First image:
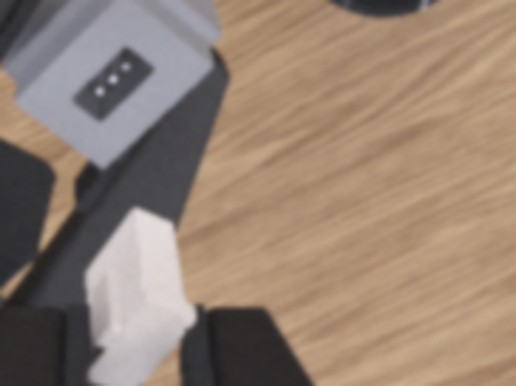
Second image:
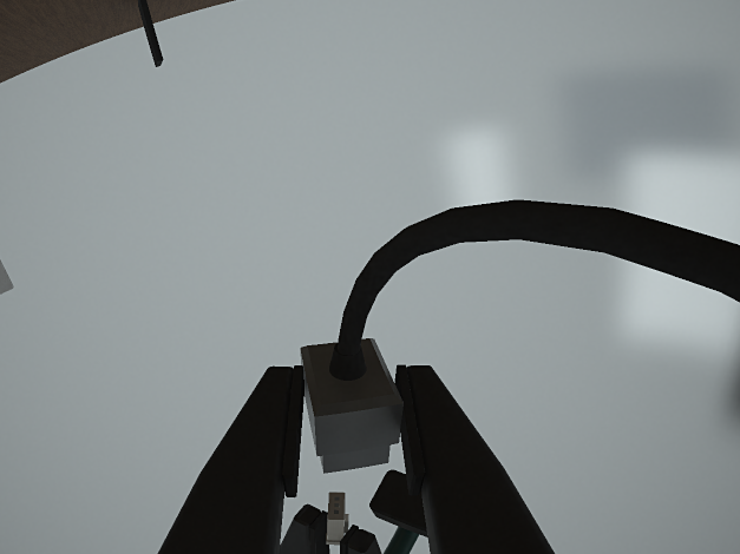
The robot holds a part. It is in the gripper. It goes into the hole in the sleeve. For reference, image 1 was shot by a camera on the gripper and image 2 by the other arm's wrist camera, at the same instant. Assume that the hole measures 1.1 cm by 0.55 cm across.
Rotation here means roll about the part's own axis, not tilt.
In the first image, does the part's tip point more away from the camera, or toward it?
Away

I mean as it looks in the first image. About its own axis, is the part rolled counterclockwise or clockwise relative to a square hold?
Clockwise

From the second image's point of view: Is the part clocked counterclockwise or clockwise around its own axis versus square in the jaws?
Counterclockwise

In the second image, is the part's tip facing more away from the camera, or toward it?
Toward
